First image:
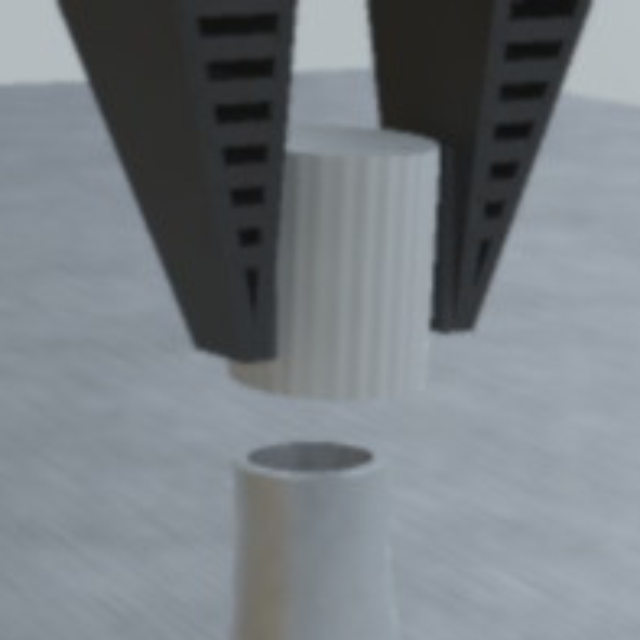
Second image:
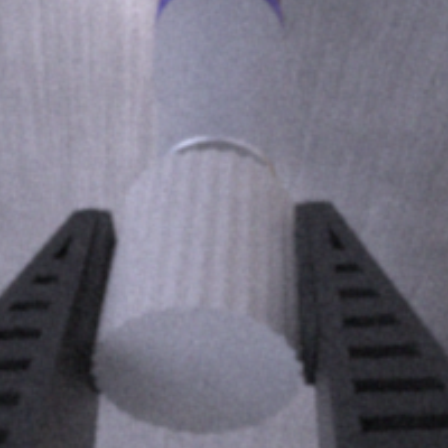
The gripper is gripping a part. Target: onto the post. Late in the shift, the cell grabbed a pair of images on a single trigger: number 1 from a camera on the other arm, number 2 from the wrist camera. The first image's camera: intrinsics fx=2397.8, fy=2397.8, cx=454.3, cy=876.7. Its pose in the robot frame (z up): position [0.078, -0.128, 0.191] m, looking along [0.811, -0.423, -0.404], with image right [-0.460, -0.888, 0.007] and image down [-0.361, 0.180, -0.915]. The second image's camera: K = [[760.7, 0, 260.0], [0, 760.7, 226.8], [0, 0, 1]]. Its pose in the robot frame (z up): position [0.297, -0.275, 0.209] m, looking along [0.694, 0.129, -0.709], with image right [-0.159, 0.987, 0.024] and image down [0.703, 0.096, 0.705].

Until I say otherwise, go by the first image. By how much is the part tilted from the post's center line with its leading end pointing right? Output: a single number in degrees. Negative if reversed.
-3
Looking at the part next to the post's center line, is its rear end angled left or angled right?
right
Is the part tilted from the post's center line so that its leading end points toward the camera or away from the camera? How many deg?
1 degree away
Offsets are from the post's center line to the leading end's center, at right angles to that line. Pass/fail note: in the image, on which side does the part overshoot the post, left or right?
Right
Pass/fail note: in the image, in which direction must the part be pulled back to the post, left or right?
Left
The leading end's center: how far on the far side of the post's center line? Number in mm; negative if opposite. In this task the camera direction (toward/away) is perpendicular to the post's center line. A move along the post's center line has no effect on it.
-3
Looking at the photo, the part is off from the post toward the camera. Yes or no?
Yes
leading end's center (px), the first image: (327, 376)
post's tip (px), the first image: (310, 456)
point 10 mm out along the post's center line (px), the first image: (308, 387)
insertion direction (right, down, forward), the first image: [-0.01, 0.91, 0.40]
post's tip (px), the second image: (215, 186)
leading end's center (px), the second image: (210, 217)
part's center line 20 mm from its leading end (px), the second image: (202, 308)
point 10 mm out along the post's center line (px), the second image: (214, 226)
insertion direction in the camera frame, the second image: [-0.02, -0.71, 0.71]
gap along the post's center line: 12 mm
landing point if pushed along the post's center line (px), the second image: (212, 169)
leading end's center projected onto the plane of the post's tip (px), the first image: (328, 462)
